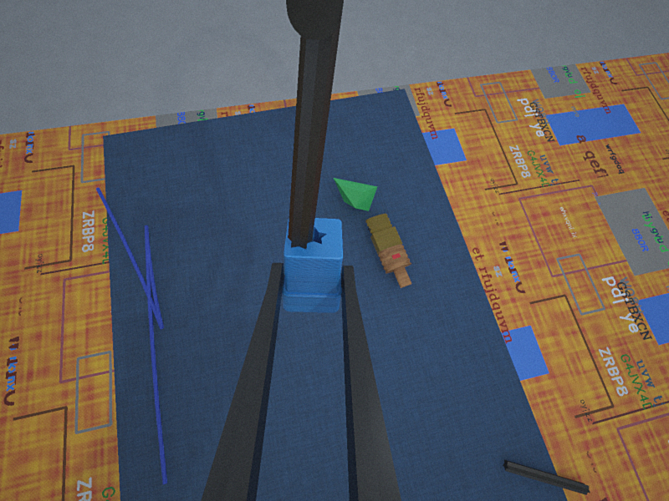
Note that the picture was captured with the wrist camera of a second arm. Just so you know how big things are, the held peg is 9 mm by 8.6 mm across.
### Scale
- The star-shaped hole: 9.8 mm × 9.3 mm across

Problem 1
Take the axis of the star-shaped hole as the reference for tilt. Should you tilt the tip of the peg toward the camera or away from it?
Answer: away
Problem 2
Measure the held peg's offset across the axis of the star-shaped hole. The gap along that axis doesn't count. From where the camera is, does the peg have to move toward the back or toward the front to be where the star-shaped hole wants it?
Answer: back
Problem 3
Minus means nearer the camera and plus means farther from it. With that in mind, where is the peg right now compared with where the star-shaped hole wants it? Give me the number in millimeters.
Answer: -3.7 mm
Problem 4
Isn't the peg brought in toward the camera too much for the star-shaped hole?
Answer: Yes
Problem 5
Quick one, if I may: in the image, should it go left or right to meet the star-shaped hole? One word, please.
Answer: right
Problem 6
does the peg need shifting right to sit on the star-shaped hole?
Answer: yes
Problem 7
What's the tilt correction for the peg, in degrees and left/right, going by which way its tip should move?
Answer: 4° right
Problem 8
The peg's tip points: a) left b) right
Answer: a
